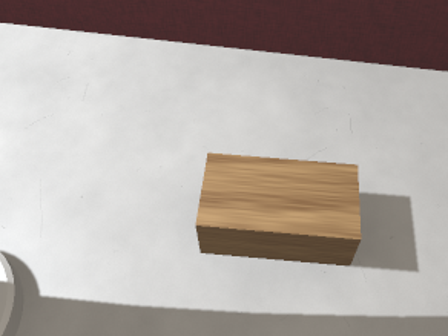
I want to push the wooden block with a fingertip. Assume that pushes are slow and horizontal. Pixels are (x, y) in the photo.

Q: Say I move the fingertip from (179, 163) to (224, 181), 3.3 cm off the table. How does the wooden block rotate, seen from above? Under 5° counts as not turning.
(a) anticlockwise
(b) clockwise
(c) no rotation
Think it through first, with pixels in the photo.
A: In the photo, it goes mostly right.
The center of mass is at (278, 209). Projected to the push's height, it's at (279, 202).
The push's line passes through the center of mass.
Pushing right, through the center of mass, slides it with almost no turn.
Answer: c
